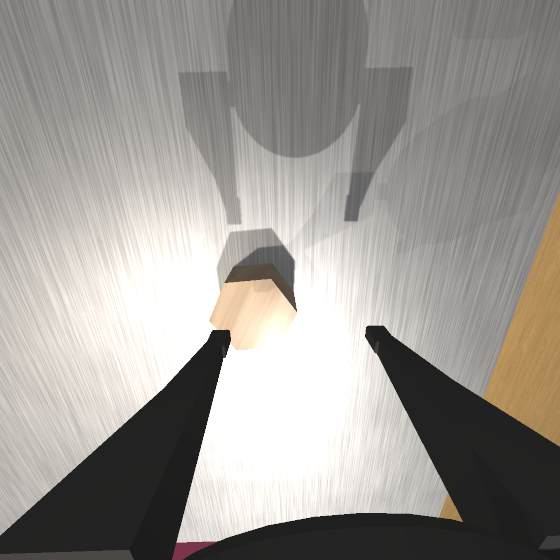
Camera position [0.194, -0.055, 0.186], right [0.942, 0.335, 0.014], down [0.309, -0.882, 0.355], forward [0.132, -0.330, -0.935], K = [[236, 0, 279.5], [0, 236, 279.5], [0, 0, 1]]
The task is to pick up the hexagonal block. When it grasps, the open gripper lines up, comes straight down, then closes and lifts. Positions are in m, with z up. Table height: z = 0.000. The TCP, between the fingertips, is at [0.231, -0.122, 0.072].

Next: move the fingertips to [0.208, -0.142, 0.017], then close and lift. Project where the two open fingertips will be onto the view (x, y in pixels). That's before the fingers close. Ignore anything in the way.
[208, 307] and [304, 304]

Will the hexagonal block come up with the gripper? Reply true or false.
true
